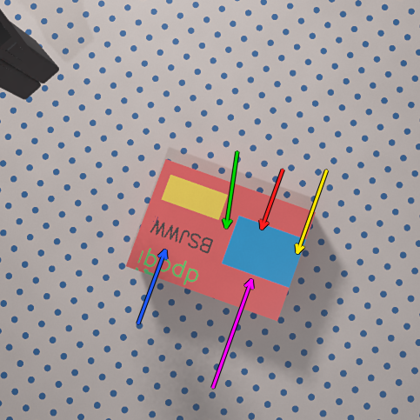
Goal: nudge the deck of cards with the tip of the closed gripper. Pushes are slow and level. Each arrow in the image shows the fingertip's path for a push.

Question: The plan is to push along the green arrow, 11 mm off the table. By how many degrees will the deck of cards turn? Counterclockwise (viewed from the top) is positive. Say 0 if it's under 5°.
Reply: 0
